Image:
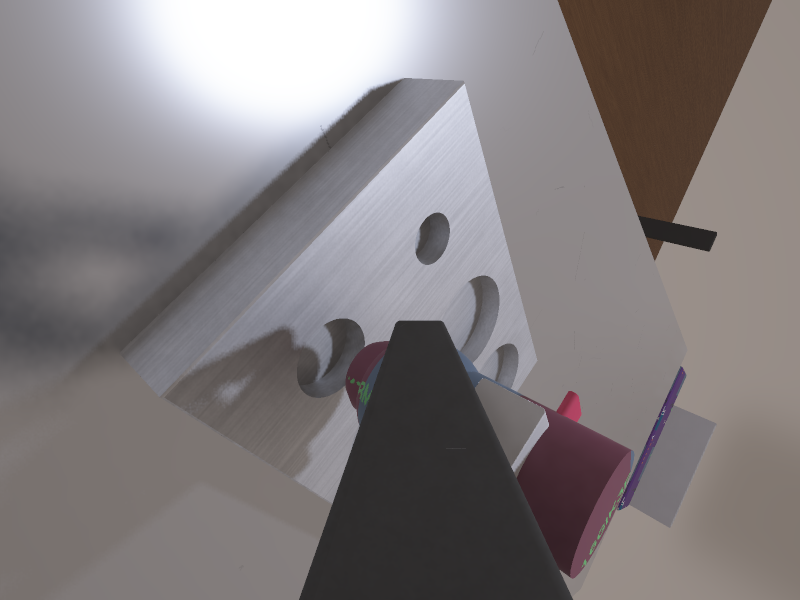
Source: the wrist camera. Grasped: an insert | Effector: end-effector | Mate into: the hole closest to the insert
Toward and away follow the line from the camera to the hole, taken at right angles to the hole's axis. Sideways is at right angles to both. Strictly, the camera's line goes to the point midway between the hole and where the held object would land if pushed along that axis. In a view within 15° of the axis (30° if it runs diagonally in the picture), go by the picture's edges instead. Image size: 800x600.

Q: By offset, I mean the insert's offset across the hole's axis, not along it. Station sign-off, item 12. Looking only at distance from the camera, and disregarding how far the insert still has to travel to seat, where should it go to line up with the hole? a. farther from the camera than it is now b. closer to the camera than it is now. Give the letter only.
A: b

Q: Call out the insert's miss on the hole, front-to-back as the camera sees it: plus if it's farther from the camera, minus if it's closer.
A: +5.8 mm

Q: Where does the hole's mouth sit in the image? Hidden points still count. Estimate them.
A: (332, 358)

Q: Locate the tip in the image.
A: (369, 371)

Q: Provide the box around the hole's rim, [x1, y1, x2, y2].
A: [296, 318, 364, 397]

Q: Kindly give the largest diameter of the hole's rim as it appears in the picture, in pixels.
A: 87 px

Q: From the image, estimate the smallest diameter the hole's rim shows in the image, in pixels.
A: 57 px

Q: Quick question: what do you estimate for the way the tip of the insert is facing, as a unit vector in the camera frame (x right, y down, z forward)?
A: [-0.73, -0.32, 0.60]

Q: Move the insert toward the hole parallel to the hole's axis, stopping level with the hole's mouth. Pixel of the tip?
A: (346, 357)
